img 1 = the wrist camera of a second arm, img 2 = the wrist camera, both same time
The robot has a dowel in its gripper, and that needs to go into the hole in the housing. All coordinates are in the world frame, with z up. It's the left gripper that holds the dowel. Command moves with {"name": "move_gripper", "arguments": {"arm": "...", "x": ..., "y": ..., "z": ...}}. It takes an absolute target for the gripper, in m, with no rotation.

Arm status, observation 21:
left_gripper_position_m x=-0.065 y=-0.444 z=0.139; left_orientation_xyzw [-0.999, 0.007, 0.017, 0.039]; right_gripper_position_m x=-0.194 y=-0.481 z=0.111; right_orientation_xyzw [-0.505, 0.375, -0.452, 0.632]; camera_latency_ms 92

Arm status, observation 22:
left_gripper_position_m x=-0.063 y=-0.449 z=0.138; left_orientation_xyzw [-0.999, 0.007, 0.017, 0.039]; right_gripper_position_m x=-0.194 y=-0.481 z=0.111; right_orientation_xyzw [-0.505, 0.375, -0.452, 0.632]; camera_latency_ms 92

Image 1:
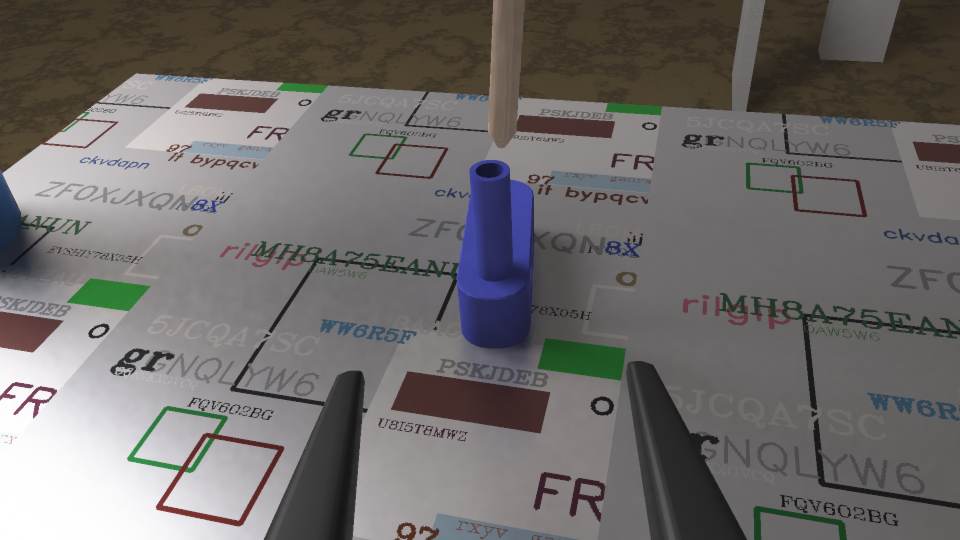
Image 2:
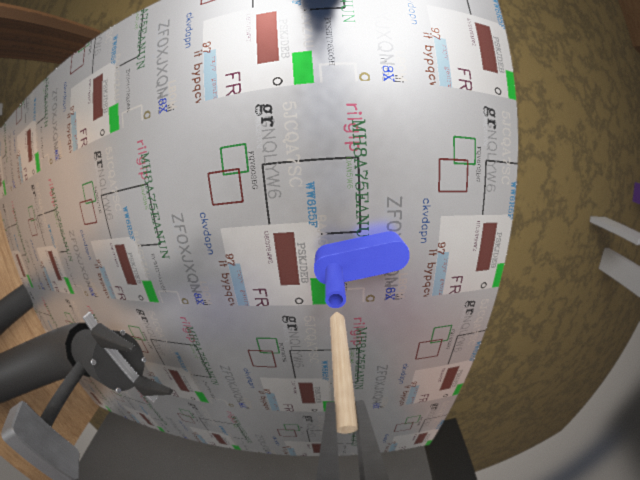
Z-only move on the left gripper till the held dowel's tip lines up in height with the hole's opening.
{"name": "move_gripper", "arguments": {"arm": "left", "x": -0.063, "y": -0.449, "z": 0.129}}
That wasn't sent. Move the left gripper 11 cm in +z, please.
{"name": "move_gripper", "arguments": {"arm": "left", "x": -0.063, "y": -0.449, "z": 0.248}}
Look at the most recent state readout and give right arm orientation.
[-0.505, 0.375, -0.452, 0.632]
